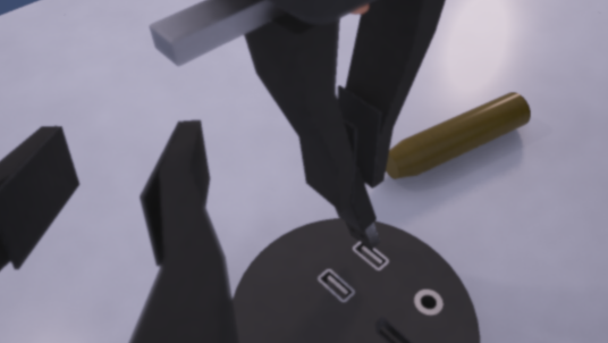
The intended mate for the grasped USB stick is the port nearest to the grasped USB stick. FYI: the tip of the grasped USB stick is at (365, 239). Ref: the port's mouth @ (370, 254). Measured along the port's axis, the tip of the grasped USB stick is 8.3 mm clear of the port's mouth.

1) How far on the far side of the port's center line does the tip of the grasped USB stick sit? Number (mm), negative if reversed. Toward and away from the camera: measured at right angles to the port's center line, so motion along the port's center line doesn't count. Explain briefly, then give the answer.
Leading end at (365, 239), port at (370, 254)
Gap along the axis ≈ 8.3 mm
Pushed straight in, it lands at (364, 251)
Its miss has a component of 2.6 px away from the camera
Scale that way ≈ 2.18 px/mm
Offset = 2.6 / 2.18 = 1.2 mm
=> 1.2

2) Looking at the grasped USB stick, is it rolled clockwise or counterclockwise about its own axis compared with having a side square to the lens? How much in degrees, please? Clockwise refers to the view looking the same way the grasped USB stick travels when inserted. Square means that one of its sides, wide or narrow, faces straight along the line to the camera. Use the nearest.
Counterclockwise, 29°

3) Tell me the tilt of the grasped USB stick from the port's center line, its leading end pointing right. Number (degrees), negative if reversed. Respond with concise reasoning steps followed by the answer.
Leading end at (365, 239)
10 mm back along its center line: (358, 221)
If it were straight, that would be at (367, 223)
The difference has a component of 8.4 px left
At about 2.78 px/mm, that's 8.4 / 2.78 = 3.0 mm
Its rear end leans asin(3.0 / 10) = 17° that way, so its leading end points right
=> 17

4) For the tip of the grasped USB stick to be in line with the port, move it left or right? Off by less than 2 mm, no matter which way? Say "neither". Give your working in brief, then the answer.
Leading end at (365, 239), port at (370, 254)
Gap along the axis ≈ 8.3 mm
Pushed straight in, it lands at (364, 251)
Its miss has a component of 6.6 px left
Scale that way ≈ 2.61 px/mm
Offset = 6.6 / 2.61 = 2.5 mm
=> Right
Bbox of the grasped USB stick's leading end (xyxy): [350, 228, 380, 250]
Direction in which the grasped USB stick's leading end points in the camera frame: [0.33, 0.73, 0.60]
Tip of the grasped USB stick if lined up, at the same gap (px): (371, 242)
